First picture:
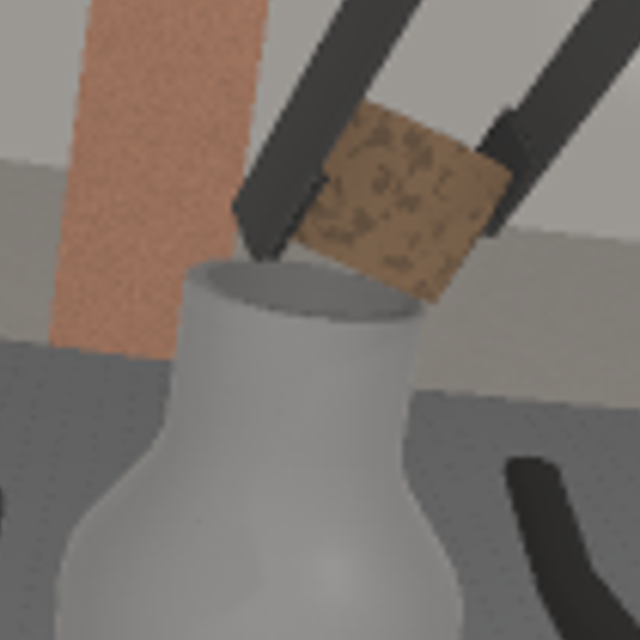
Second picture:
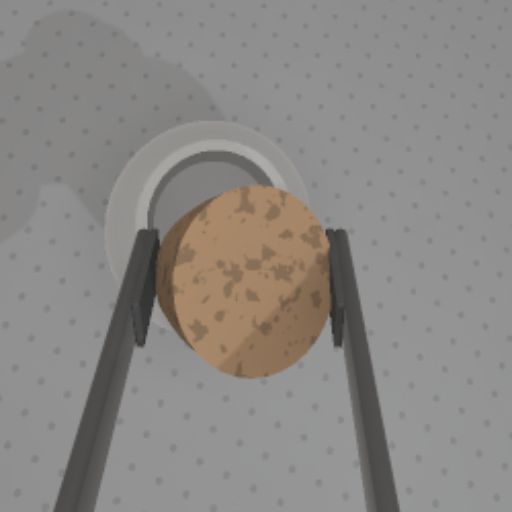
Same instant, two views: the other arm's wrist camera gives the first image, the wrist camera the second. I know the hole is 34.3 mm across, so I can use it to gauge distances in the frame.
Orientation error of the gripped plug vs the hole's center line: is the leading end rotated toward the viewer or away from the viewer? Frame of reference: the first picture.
Toward

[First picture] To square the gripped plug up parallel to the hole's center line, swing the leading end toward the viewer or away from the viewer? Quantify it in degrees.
Away, 11°

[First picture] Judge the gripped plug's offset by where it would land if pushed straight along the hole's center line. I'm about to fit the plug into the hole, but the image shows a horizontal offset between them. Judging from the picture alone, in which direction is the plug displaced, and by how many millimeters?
Right, 6.6 mm.

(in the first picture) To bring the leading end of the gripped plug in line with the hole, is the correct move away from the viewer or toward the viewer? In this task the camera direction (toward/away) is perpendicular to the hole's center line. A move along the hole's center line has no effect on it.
Away

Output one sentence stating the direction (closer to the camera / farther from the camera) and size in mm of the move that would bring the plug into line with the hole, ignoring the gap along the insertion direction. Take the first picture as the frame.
Move it 10.0 mm farther from the camera.
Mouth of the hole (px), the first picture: [305, 287]
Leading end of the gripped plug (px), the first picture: [349, 266]
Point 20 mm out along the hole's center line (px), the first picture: [322, 170]
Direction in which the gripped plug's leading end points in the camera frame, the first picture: [-0.41, 0.91, -0.09]
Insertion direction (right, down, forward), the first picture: [-0.15, 0.98, 0.10]
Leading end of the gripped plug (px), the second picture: [216, 270]
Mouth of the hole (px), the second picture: [215, 218]
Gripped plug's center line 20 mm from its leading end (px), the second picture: [251, 275]
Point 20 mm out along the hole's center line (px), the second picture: [218, 215]
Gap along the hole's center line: 0.68 cm
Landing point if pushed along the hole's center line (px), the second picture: [215, 268]
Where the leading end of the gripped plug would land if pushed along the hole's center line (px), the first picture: [343, 306]

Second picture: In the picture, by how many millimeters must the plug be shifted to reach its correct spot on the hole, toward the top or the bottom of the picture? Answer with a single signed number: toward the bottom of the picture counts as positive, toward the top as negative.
-12.0 mm
